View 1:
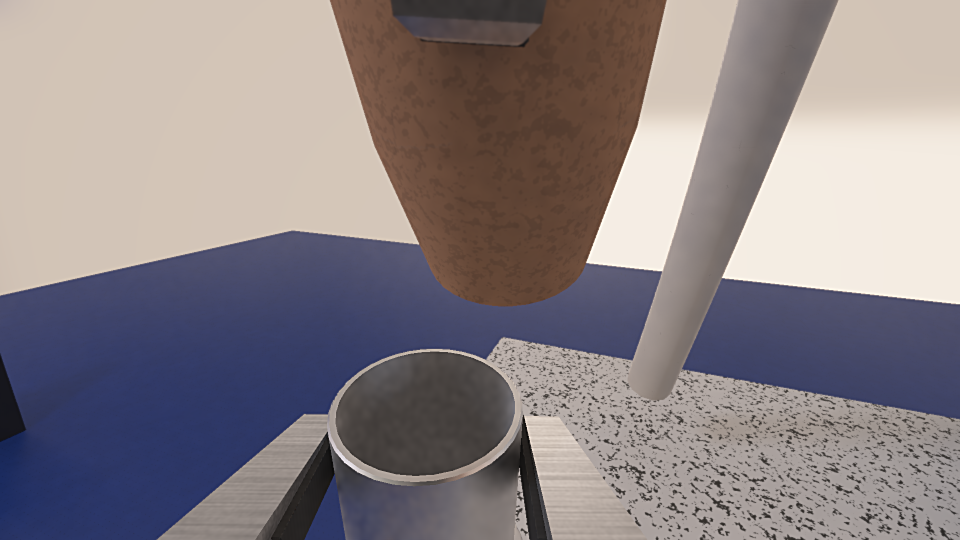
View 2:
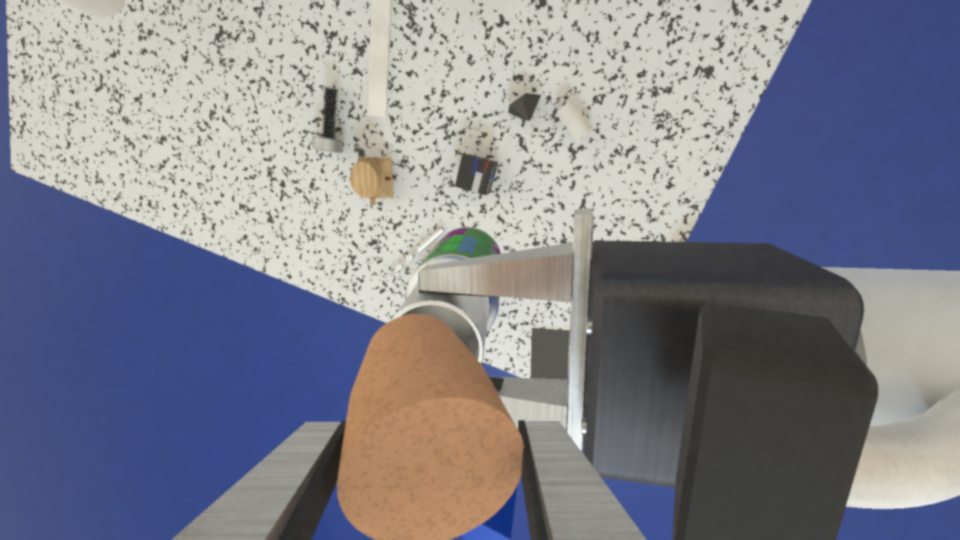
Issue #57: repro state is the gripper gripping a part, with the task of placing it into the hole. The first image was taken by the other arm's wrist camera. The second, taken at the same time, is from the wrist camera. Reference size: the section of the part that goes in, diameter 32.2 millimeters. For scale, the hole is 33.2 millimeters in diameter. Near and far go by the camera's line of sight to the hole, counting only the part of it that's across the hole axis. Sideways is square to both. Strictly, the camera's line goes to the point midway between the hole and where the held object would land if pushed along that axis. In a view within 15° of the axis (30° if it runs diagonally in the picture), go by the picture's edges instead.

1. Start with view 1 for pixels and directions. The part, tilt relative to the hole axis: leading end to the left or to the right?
right
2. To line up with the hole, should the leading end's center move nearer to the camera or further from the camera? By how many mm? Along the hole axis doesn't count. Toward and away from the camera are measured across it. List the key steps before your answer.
View 1: leading end at [506, 250], hole at [427, 401]
View 2: leading end at [413, 354], hole at [433, 348]
Let g be the gap along the axis, d the offset away from view 1's camera, and s the offset to the right in view 1
s ≈ 13.7 mm
In view 1 it looks 21.8 mm out along the axis: 0.76 g + 0.64 d - 0.07 s = 21.8
In view 2 it looks -4.5 mm across the axis (right is positive): -0.91 d - 0.41 s = -4.5
Solving: g = 31.0 mm, d = -1.2 mm
So: 1.2 mm further
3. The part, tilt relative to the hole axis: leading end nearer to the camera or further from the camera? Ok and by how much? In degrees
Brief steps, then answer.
If it were straight, the part would be seen about 70° from end-on
It's seen about 52° from end-on
Its rear end leans 70 - 52 = 18° nearer to the camera, so its leading end points further from the camera
So: 18 deg further
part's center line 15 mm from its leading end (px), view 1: [503, 162]
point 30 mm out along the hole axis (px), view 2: [414, 396]
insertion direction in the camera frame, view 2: [0.07, -0.27, 0.96]
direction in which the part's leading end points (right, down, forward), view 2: [-0.25, -0.34, 0.91]
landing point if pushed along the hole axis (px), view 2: [433, 312]
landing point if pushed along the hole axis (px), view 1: [500, 405]
